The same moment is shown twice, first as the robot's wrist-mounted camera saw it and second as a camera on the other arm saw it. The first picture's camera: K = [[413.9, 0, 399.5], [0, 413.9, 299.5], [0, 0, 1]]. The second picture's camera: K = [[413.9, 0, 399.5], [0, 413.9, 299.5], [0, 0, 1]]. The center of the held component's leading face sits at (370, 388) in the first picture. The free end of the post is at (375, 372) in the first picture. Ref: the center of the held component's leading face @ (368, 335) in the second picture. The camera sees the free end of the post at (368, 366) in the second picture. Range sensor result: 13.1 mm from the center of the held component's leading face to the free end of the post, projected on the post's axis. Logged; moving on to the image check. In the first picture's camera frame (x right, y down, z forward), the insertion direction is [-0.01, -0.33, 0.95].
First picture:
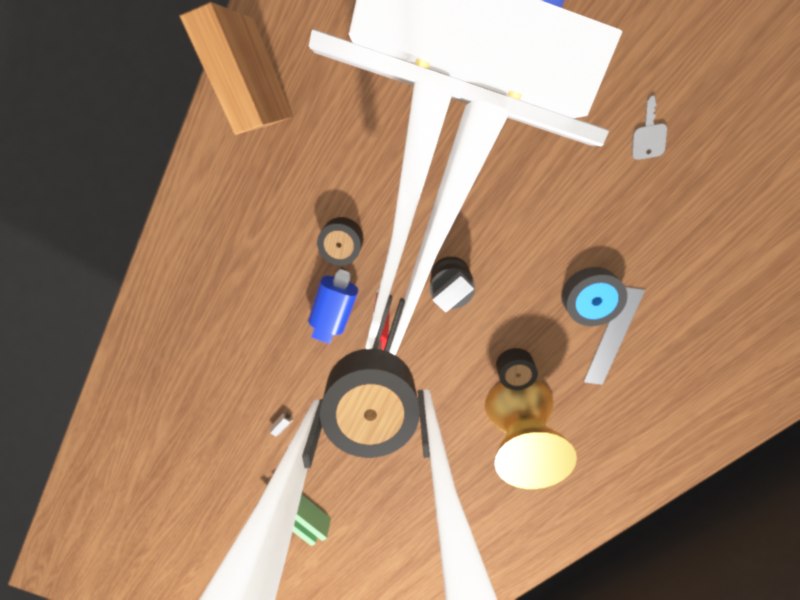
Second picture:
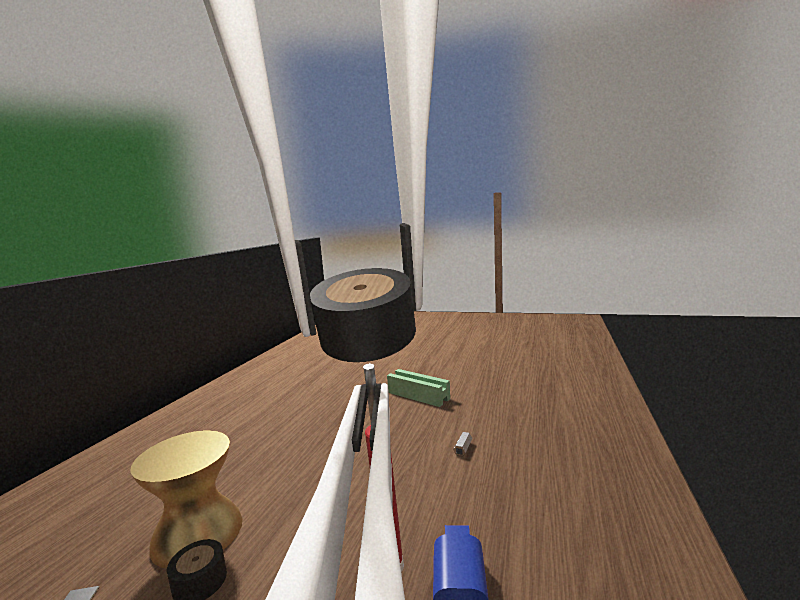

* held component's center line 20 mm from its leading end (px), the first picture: (370, 414)
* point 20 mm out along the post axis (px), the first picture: (373, 397)
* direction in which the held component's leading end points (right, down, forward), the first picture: [-0.06, -0.27, 0.96]
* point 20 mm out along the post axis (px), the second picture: (363, 320)
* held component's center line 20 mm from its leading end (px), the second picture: (360, 288)
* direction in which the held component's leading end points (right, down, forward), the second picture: [0.12, 0.90, 0.43]
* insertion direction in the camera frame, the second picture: [0.08, 0.93, 0.36]
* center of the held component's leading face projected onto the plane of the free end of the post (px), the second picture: (372, 365)
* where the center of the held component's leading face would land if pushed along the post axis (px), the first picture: (372, 373)
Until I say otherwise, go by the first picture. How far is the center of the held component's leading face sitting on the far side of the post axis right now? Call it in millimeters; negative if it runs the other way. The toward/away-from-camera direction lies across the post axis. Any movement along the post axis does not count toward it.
0
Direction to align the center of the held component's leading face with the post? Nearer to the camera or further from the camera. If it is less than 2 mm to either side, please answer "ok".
ok
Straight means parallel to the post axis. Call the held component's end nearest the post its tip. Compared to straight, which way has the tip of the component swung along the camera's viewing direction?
Away from the camera
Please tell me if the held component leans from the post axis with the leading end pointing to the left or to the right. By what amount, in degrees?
left, 3°
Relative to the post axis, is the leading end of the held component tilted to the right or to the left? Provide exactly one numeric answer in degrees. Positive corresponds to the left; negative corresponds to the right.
3
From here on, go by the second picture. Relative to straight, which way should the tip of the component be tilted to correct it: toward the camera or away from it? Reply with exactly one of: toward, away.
toward
